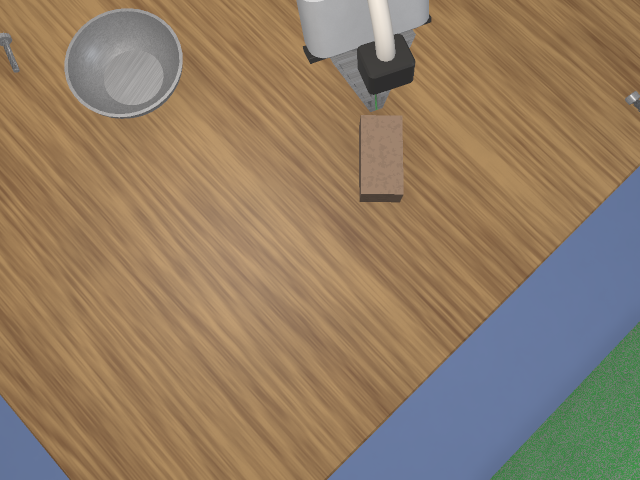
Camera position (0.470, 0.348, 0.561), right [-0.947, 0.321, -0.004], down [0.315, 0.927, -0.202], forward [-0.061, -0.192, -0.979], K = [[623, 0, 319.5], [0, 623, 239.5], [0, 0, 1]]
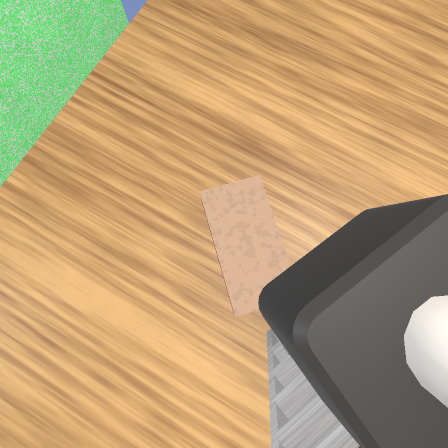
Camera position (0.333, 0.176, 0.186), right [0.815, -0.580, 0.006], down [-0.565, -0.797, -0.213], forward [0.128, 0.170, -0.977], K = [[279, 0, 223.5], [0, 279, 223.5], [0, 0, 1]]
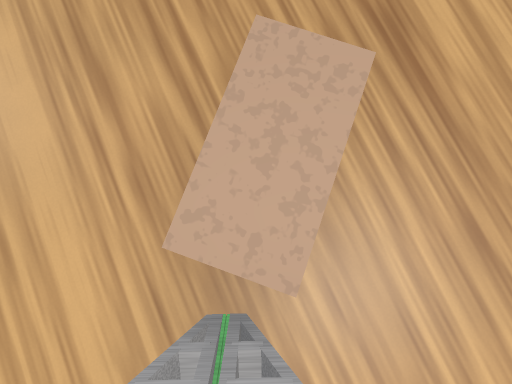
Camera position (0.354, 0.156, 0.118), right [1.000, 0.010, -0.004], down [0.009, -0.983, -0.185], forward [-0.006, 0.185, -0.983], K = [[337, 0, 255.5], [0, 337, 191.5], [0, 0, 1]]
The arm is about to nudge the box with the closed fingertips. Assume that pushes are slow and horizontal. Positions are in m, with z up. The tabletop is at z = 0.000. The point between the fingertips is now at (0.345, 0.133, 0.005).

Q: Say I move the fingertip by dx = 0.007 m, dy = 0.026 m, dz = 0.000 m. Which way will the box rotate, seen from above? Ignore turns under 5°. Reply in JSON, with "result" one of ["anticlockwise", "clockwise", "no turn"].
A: {"result": "no turn"}

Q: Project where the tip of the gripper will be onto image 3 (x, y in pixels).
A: (250, 247)

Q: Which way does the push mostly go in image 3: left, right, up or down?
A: up

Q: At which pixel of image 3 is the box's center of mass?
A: (272, 158)

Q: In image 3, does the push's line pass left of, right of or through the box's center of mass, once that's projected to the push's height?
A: Through it
